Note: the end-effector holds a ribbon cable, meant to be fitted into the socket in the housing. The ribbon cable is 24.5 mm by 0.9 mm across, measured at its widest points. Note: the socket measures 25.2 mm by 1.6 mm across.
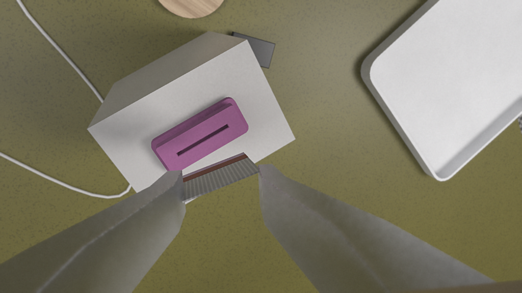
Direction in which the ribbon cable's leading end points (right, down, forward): [-0.21, -0.15, 0.97]

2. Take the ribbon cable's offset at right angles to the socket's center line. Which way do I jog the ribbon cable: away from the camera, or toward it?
toward

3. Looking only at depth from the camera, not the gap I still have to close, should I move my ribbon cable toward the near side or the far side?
Toward the near side.
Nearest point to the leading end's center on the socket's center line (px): (210, 159)

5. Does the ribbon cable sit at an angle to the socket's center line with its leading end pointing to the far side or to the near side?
Far side

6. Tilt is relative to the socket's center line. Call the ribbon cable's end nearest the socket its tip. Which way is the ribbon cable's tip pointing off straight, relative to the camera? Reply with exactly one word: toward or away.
away
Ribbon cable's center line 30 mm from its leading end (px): (222, 185)
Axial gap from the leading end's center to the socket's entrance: 0.0237 m
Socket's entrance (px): (202, 140)
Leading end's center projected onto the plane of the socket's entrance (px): (205, 144)

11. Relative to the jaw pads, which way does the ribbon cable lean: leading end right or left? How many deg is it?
Left, 7°

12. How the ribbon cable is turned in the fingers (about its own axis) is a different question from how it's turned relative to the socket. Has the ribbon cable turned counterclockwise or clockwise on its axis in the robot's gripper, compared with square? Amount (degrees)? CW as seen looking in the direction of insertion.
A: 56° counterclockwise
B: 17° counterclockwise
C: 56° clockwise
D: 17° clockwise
B

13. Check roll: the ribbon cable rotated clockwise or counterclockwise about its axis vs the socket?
Clockwise
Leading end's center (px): (213, 164)
